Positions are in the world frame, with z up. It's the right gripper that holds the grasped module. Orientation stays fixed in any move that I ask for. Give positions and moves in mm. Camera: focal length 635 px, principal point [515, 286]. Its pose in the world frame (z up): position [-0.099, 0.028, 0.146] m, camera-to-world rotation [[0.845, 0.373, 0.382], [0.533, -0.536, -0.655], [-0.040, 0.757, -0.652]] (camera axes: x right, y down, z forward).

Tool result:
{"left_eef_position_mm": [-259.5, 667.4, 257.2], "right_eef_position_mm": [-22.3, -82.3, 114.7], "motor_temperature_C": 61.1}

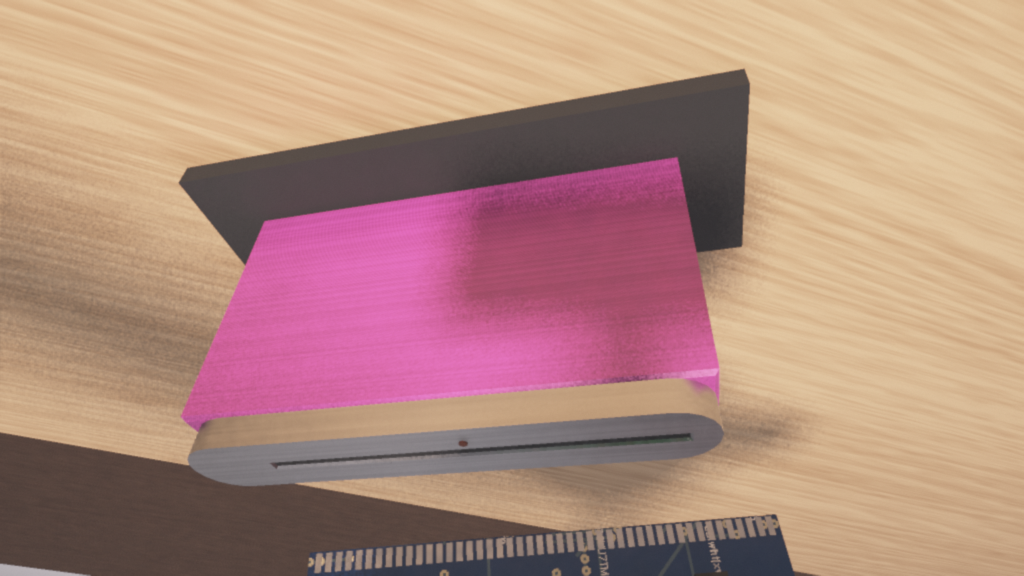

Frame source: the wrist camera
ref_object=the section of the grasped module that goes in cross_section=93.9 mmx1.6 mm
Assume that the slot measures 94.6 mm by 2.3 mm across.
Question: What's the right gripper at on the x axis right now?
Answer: -22.3 mm

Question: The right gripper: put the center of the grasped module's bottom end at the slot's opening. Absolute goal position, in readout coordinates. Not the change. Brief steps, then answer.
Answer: Now at [-22.3, -82.3, 114.7]
Move by [-14.2, -8.4, -16.8]
x: -22.3 - 14.2 = -36.5
y: -82.3 - 8.4 = -90.7
z: 114.7 - 16.8 = 97.9
=> [-36.5, -90.7, 97.9]
